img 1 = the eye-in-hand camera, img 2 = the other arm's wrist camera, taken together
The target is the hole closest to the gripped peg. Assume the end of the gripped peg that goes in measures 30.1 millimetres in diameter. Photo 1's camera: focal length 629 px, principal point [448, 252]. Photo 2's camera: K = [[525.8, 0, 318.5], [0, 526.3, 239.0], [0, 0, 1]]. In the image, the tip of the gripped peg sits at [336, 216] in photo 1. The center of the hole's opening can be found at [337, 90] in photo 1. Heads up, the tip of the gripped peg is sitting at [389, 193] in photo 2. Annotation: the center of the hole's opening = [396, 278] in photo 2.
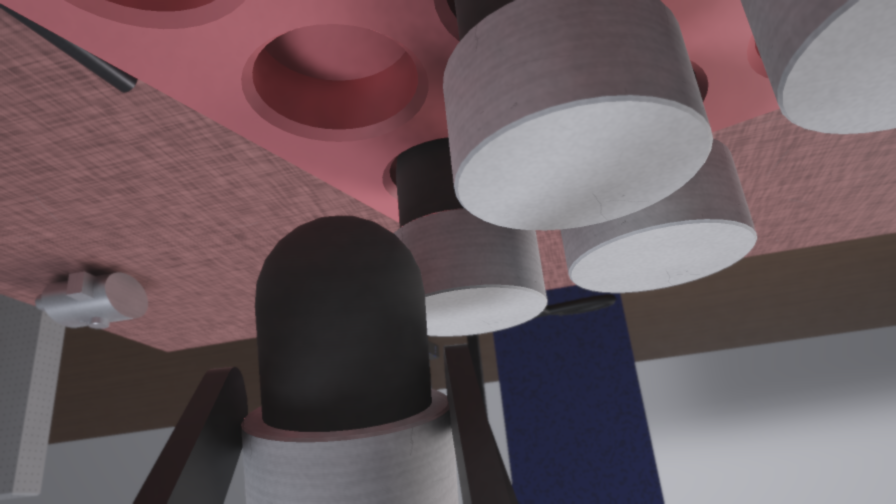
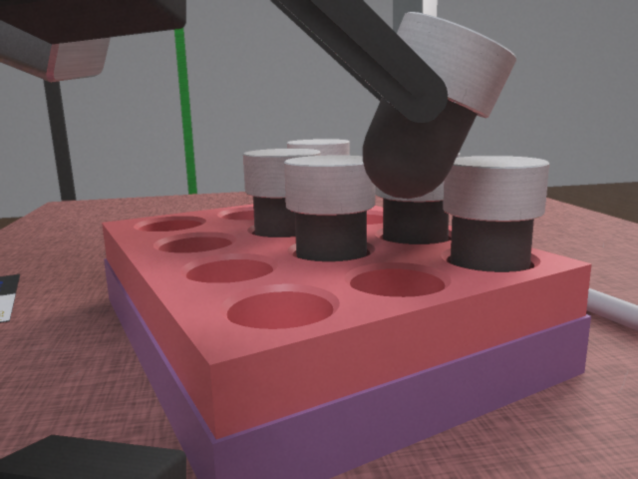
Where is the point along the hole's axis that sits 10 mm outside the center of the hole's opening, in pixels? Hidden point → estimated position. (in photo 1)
[338, 132]
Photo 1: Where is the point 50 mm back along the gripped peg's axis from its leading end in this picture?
[354, 492]
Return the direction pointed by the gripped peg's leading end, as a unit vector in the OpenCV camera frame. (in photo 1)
[-0.06, -1.00, -0.01]
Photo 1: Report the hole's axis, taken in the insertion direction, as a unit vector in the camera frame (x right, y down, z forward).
[-0.09, -0.92, 0.39]
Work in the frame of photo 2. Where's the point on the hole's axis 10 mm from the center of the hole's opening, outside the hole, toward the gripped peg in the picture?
[397, 250]
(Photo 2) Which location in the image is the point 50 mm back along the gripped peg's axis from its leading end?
[455, 48]
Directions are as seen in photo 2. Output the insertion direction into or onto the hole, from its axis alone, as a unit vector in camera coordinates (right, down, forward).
[0.02, 0.97, 0.25]
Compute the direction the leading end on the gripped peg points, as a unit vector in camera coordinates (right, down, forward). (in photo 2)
[-0.38, 0.89, 0.27]
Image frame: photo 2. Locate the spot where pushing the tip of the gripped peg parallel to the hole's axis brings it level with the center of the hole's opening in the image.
[388, 278]
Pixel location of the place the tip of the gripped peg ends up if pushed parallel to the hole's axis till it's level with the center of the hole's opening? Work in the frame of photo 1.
[332, 81]
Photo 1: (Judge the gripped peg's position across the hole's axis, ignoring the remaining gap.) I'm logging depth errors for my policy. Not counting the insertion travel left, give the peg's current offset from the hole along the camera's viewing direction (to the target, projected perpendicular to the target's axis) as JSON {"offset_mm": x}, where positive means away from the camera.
{"offset_mm": -3.0}
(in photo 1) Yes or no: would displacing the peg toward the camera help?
No
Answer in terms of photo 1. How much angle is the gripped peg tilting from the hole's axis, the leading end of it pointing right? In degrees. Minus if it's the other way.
-2
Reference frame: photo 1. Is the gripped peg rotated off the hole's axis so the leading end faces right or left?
left
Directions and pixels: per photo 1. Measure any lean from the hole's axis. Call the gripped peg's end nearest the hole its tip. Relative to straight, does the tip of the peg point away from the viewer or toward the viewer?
toward
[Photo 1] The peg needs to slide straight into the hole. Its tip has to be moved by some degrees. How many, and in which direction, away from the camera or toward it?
23 degrees, away from the camera.
